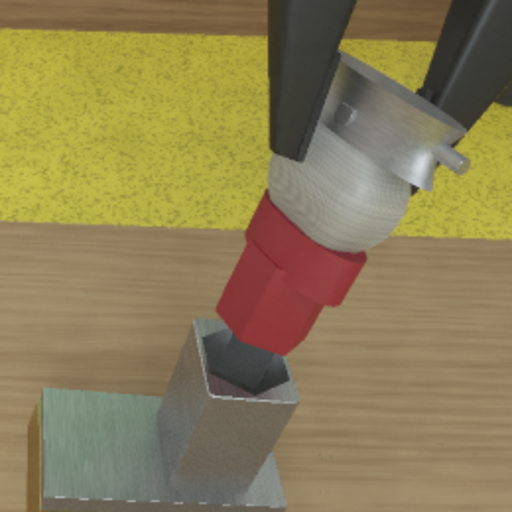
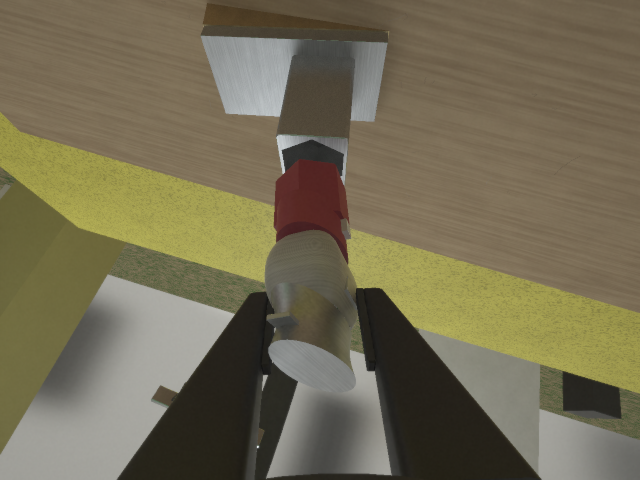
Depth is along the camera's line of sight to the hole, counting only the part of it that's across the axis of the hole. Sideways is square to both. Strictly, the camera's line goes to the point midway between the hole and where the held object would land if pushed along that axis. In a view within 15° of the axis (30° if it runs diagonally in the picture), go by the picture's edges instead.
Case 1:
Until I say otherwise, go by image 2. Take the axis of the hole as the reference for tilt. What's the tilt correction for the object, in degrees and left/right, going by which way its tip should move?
6.8° right
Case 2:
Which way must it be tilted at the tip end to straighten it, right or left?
right
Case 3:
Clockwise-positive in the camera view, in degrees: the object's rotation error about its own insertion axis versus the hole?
-17.5°
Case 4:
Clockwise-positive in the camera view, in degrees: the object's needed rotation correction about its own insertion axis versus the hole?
17.5°
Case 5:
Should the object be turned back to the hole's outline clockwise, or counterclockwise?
clockwise
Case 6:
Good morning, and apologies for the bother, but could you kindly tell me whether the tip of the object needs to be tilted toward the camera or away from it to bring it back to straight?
Toward
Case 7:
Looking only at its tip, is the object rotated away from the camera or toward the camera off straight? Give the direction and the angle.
Away from the camera, 10.5°
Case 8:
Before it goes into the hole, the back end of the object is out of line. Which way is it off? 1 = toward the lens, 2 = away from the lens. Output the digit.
1
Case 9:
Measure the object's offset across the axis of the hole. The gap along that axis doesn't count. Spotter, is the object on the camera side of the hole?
Yes
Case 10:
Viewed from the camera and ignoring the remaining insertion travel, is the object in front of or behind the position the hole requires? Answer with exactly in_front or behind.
in_front
